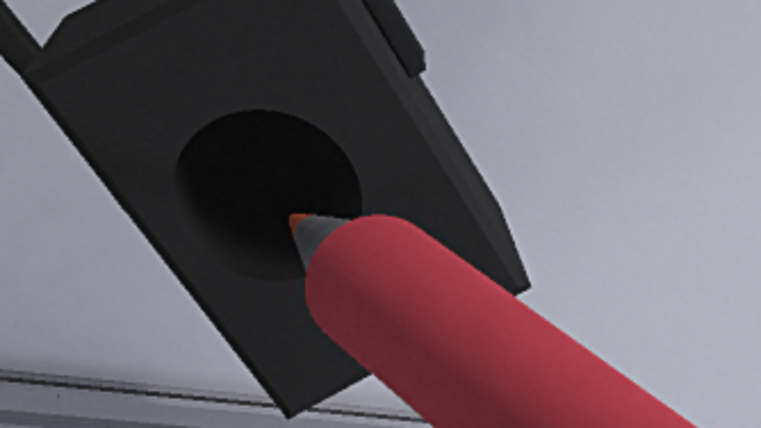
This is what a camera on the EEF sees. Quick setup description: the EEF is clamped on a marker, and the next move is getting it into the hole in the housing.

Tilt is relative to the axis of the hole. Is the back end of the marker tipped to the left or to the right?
right
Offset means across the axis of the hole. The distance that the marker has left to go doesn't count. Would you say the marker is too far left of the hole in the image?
No
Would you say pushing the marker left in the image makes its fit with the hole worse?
No
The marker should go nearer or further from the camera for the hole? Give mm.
Nearer, 1 mm.
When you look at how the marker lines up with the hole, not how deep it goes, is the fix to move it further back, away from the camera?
No
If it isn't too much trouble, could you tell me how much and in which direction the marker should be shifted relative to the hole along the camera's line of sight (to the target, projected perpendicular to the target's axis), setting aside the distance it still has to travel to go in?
1 mm toward the camera
